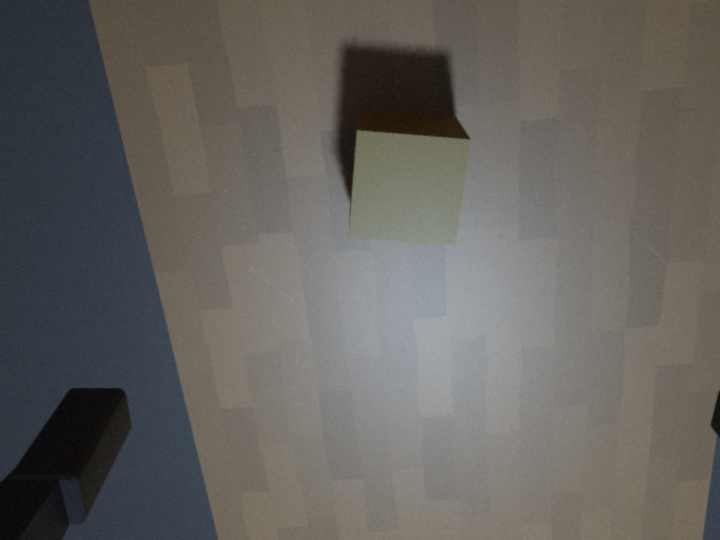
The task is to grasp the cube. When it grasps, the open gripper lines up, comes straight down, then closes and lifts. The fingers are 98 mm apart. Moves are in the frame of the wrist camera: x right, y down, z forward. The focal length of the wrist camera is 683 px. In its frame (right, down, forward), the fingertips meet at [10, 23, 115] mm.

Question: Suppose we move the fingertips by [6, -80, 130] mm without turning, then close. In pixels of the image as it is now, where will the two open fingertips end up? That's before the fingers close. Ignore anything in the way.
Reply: [269, 111] and [542, 110]

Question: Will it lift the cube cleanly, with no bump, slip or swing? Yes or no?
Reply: No

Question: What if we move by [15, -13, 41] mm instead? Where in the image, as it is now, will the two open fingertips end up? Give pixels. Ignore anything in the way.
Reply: [255, 316] and [684, 315]

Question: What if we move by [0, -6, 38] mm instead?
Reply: [186, 346] and [625, 344]
